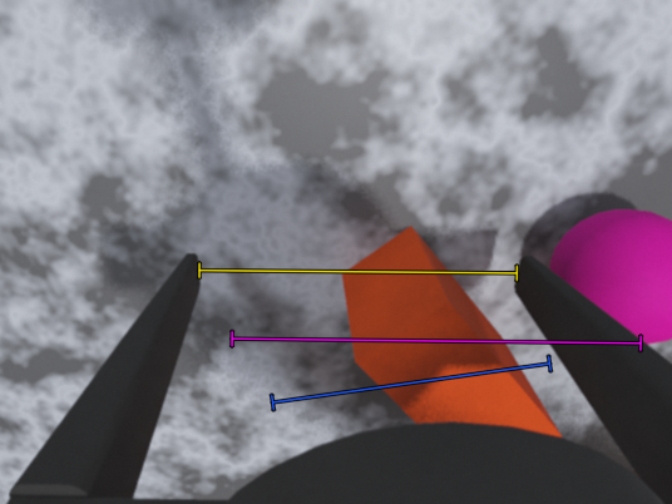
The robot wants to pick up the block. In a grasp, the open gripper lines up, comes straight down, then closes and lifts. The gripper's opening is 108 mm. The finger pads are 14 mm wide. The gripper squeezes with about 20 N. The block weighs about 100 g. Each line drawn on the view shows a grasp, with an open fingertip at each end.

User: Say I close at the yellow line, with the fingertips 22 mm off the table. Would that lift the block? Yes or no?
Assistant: No
